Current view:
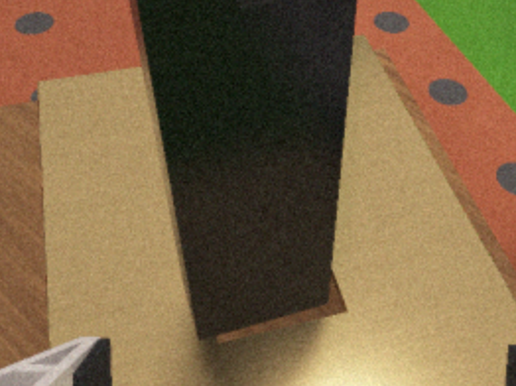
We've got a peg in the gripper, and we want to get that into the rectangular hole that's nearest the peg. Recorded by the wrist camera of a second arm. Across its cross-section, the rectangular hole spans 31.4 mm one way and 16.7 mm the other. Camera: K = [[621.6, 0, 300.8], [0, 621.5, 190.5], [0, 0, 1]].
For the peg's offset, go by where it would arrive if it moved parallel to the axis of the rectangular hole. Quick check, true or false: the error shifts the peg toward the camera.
True
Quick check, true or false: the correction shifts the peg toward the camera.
False
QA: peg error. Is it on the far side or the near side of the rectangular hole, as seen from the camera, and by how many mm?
Near side, 1.3 mm
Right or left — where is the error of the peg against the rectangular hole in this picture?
Left
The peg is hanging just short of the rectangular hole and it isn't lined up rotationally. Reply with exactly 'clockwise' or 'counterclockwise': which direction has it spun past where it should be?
counterclockwise
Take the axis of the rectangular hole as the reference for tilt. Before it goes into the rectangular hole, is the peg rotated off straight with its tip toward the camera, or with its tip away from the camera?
It's rotated with its tip toward the camera.
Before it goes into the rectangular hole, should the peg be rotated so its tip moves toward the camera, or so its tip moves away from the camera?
It should be rotated so its tip moves away from the camera.
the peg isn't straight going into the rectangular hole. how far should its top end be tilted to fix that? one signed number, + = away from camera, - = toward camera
-5.1°
